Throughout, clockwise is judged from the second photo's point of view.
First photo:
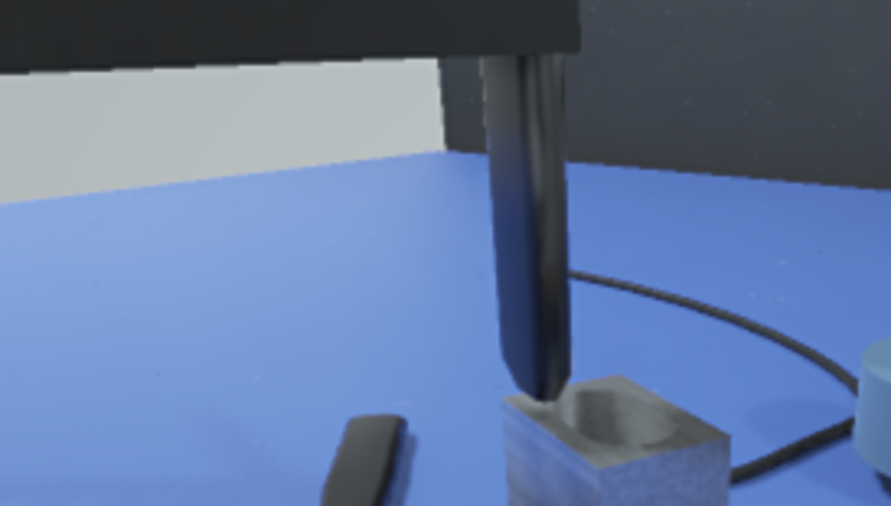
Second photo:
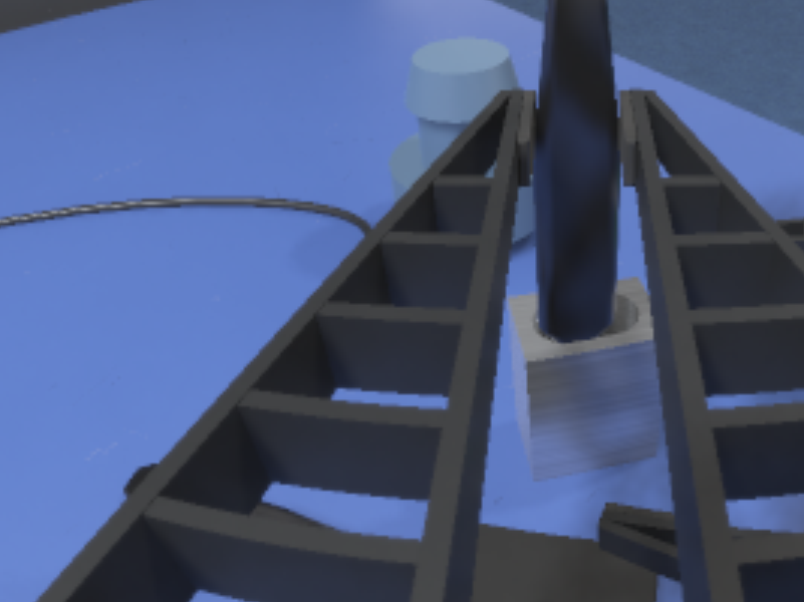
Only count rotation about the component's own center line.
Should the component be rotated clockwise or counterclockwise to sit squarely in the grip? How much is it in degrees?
Clockwise, 14.3°

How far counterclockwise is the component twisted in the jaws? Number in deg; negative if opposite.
+14.3
